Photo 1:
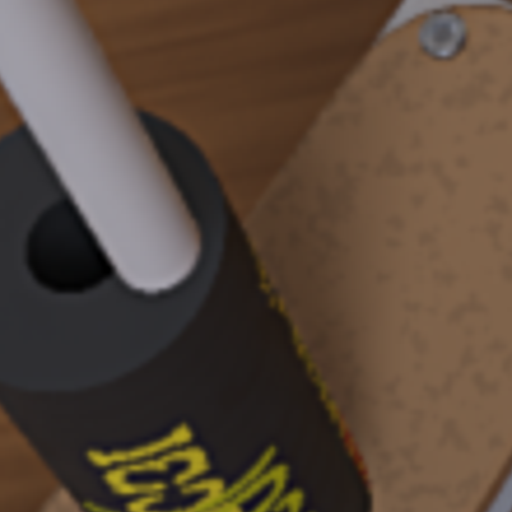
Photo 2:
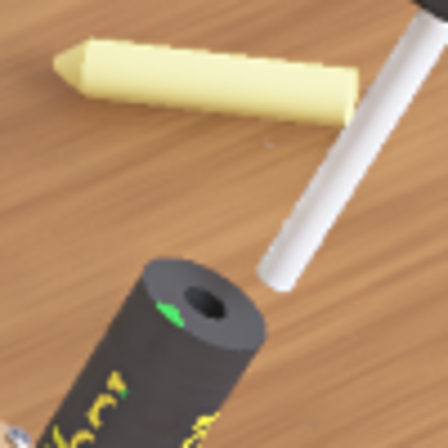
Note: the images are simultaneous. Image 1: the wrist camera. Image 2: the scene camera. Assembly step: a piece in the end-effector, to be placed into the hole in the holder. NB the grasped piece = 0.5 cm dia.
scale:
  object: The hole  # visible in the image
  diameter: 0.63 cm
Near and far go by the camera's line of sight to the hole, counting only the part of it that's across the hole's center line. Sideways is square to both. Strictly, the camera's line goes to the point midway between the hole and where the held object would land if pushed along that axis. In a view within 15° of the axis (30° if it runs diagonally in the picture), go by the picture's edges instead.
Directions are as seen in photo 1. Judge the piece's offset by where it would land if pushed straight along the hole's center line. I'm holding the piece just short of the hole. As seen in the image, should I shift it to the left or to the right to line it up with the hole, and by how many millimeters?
To the left, 3.7 mm

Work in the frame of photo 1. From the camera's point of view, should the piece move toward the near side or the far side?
Toward the far side.

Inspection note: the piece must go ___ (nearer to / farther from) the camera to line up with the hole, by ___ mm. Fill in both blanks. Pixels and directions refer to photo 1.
Farther from, 6.2 mm

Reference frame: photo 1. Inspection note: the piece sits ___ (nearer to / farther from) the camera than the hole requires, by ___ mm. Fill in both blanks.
Nearer to, 6.2 mm
